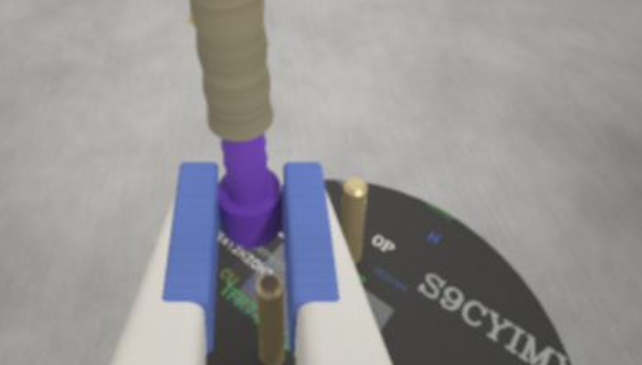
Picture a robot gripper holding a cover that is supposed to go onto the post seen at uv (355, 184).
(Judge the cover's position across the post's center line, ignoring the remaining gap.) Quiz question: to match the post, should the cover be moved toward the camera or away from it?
Away from it

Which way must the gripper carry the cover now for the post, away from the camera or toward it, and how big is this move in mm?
Away from the camera, 21 mm.

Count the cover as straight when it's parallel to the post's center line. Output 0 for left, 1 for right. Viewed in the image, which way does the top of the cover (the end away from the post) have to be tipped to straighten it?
1

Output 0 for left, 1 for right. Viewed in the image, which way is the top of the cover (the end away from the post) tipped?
0

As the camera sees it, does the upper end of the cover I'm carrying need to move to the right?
Yes

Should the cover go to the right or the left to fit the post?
It should go to the right.

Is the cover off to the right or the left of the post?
It's off to the left.
